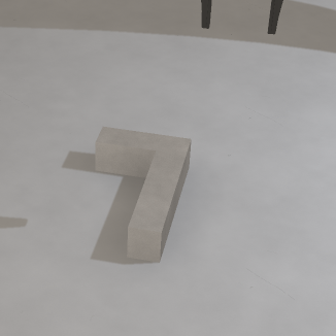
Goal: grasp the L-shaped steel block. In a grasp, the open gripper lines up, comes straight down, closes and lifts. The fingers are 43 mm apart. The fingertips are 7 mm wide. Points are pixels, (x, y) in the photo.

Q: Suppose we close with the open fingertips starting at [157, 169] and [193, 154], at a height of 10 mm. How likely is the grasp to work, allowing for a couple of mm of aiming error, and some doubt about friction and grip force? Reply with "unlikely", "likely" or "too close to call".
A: unlikely
